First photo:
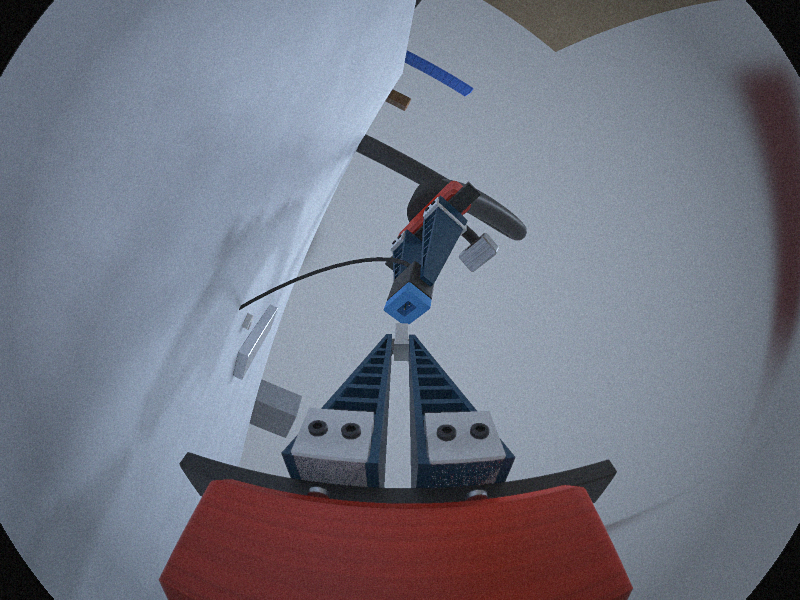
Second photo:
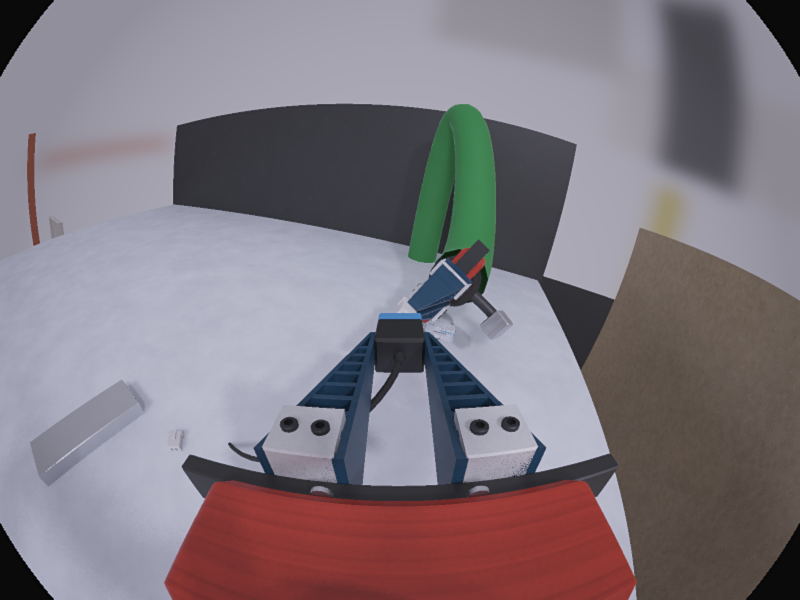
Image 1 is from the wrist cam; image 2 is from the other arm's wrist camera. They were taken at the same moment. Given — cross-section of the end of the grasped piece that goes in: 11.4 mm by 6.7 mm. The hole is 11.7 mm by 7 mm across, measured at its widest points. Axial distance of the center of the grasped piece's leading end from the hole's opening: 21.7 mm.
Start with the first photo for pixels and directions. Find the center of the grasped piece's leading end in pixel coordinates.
(401, 330)
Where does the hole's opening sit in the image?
(406, 309)
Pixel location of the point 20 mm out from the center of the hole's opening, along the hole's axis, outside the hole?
(400, 332)
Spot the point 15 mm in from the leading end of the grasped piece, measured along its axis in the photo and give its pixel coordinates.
(401, 351)
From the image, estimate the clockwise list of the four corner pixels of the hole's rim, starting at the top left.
(396, 310), (408, 300), (417, 307), (404, 317)
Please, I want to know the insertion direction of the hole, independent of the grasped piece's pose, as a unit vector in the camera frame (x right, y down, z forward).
[0.19, -0.63, 0.76]
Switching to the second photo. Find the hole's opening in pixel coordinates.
(400, 328)
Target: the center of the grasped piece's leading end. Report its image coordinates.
(405, 316)
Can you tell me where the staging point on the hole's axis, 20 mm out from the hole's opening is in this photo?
(400, 315)
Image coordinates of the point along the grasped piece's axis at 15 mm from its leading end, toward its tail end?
(408, 305)
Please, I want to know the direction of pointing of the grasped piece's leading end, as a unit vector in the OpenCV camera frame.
[-0.13, 0.43, -0.89]
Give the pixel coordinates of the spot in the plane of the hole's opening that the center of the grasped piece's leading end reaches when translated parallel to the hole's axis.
(406, 330)
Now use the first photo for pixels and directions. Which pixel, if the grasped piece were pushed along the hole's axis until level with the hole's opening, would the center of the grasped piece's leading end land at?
(408, 304)
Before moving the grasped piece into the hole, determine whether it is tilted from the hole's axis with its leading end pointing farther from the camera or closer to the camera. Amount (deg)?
Farther, 3°
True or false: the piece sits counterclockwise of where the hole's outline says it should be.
True.
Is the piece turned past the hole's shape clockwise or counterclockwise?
counterclockwise
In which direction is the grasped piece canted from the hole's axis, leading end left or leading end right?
Left
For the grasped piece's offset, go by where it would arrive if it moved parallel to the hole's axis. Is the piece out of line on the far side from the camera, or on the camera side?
On the camera side, 3.7 mm.
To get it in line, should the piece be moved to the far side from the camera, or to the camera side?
To the far side from the camera, 3.7 mm.
